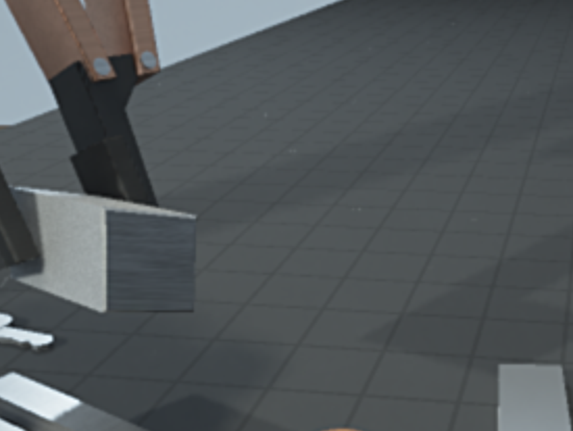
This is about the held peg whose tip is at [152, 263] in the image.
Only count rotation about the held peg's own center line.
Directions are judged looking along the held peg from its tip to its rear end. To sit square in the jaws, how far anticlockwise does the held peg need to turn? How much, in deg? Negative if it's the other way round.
18
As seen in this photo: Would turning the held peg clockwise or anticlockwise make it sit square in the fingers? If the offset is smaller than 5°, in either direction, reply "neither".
anticlockwise
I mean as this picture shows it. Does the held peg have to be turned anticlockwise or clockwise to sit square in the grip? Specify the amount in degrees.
anticlockwise, 18°
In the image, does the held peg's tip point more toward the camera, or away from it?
toward
